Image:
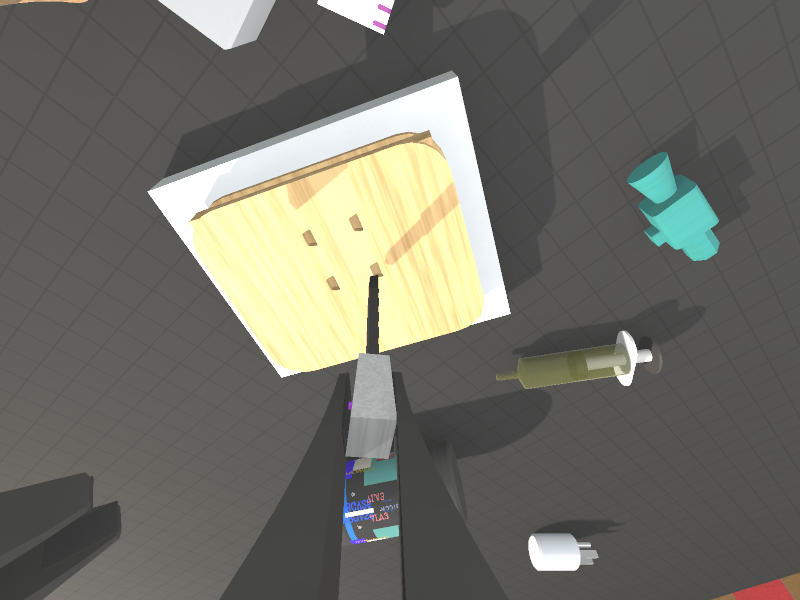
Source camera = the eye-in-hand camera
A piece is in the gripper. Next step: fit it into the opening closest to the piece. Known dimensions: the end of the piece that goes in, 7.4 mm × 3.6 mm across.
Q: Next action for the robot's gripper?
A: Roll the piece 27 degrees anticlockwise, as seen from its rear end. Move the piece 1.1 mm to the right and 1.6 mm nearer to the camera. Then slide it straight in.

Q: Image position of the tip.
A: (373, 281)

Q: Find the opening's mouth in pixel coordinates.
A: (376, 270)

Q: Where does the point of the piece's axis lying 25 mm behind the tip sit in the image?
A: (372, 316)

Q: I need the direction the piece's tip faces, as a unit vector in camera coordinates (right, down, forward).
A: [-0.04, -0.56, 0.83]

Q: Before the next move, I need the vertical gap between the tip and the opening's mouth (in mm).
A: 6.4

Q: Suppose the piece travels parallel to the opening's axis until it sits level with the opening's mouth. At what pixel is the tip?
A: (373, 273)
